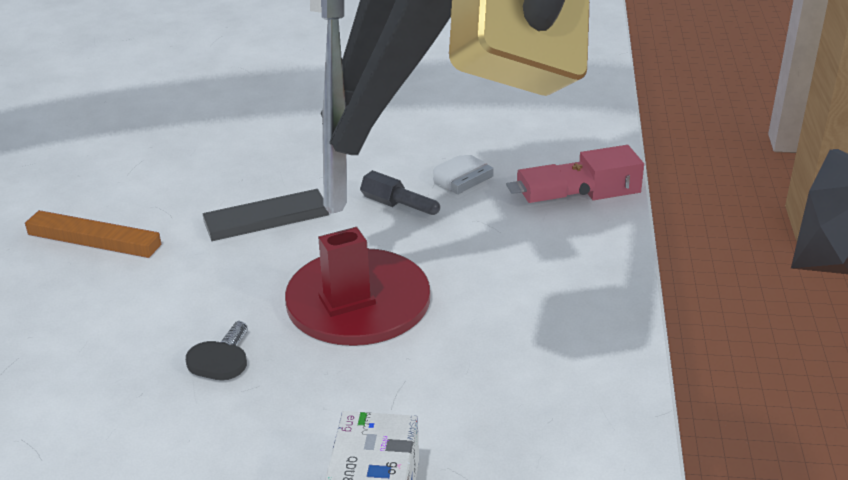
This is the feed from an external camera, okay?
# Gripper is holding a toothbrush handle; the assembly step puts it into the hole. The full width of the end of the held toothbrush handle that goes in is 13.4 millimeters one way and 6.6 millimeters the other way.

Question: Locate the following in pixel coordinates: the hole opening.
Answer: (342, 238)

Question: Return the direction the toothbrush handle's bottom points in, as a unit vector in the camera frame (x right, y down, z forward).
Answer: [-0.01, 0.95, 0.32]

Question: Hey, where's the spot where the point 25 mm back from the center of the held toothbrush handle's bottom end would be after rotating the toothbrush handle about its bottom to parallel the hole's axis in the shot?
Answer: (332, 167)

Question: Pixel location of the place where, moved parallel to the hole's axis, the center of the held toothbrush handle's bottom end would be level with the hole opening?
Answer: (337, 236)

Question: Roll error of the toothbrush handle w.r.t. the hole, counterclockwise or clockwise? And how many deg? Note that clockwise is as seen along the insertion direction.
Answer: 23° counterclockwise

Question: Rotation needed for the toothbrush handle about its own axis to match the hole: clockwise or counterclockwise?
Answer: Clockwise

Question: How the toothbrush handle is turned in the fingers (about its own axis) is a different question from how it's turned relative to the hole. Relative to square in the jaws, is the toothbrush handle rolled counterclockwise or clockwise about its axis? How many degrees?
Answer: 30° counterclockwise

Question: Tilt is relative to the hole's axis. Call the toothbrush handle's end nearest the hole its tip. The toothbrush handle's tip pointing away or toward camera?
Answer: toward

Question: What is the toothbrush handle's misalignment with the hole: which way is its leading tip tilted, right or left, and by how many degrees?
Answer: Left, 4 degrees

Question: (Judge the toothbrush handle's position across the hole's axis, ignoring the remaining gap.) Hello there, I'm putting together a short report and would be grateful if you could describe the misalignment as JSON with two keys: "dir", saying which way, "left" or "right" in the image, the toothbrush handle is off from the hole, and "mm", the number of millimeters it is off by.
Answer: {"dir": "left", "mm": 2.4}

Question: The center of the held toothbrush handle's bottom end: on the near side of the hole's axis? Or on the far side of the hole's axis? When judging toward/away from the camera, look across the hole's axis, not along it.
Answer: Far side
